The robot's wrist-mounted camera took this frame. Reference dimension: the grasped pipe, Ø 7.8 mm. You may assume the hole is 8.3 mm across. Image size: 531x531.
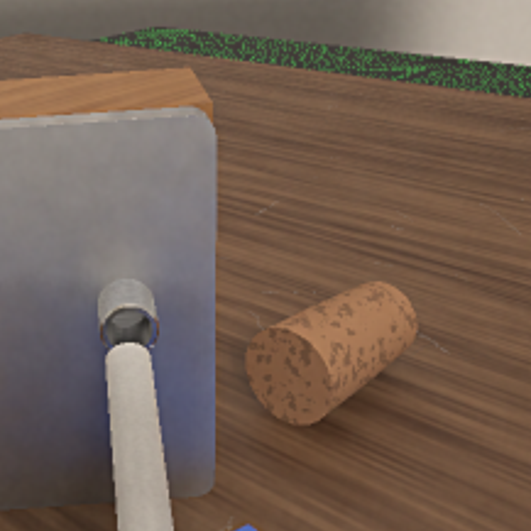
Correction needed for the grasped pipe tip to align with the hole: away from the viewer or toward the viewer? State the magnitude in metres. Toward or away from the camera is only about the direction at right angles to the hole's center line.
toward, 0.0015 m
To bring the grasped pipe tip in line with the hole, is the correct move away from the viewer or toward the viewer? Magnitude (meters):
toward, 0.0015 m
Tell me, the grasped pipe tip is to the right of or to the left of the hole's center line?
left
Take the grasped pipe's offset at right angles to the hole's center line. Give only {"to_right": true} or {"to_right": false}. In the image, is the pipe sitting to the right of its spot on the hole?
{"to_right": false}
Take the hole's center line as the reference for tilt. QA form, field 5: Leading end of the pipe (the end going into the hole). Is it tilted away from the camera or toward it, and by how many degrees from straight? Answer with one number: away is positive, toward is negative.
-11°
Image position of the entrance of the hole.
[129, 331]
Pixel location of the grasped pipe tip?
[128, 360]
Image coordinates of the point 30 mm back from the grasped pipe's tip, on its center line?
[141, 490]
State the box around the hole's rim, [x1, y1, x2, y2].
[106, 310, 152, 351]
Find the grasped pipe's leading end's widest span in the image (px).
45 px
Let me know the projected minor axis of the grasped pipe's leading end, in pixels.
34 px
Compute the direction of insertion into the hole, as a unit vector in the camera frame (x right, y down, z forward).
[-0.03, -0.49, 0.87]
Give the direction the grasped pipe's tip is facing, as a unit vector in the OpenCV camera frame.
[-0.04, -0.65, 0.76]
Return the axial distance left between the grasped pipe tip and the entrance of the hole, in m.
0.0077 m
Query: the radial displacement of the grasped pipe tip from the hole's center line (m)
0.0018 m
